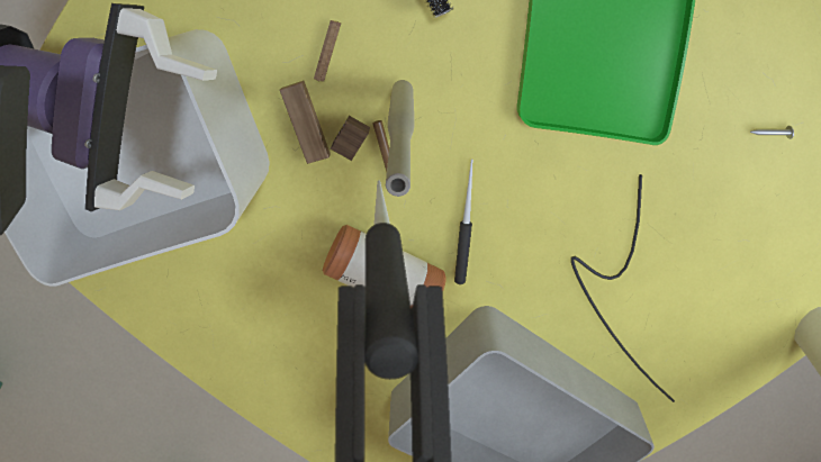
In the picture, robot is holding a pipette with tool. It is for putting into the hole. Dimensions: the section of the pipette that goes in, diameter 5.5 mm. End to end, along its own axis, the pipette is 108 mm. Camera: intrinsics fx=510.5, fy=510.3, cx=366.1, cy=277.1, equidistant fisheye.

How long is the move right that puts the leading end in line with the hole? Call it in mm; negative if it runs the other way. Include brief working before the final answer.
Leading end at [378, 181], hole at [398, 185]
Gap along the axis ≈ 6.9 mm
Pushed straight in, it lands at [379, 174]
Its miss has a component of 19.2 px left
Scale that way ≈ 2.61 px/mm
Offset = 19.2 / 2.61 = 7.4 mm
Final answer: 7.4
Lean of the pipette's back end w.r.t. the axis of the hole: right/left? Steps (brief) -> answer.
Leading end at [378, 181]
50 mm back along its center line: [382, 234]
If it were straight, that would be at [369, 248]
The difference has a component of 12.1 px right
At about 3.56 px/mm, that's 12.1 / 3.56 = 3.4 mm
Its back end leans asin(3.4 / 50) = 4° that way, so its leading end points left
Final answer: Right
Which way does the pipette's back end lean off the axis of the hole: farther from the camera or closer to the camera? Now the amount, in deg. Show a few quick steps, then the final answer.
Leading end at [378, 181]
50 mm back along its center line: [382, 234]
If it were straight, that would be at [369, 248]
The difference has a component of 14.5 px closer to the camera
At about 3.11 px/mm, that's 14.5 / 3.11 = 4.7 mm
Its back end leans asin(4.7 / 50) = 5° that way, so its leading end points farther from the camera
Final answer: 5 degrees closer
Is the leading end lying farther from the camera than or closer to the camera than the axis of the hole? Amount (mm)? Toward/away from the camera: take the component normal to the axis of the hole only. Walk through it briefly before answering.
Leading end at [378, 181], hole at [398, 185]
Gap along the axis ≈ 6.9 mm
Pushed straight in, it lands at [379, 174]
Its miss has a component of 8.7 px closer to the camera
Scale that way ≈ 2.41 px/mm
Offset = 8.7 / 2.41 = 3.6 mm
Final answer: 3.6 mm closer
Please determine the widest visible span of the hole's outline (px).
15
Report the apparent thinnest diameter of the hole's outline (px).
14
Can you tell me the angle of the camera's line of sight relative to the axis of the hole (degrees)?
23
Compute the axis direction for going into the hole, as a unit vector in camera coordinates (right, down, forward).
[0.07, -0.54, 0.84]
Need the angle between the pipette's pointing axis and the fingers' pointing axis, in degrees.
36
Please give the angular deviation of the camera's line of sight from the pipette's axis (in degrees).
17
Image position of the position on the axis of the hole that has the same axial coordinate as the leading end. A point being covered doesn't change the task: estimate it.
[397, 192]
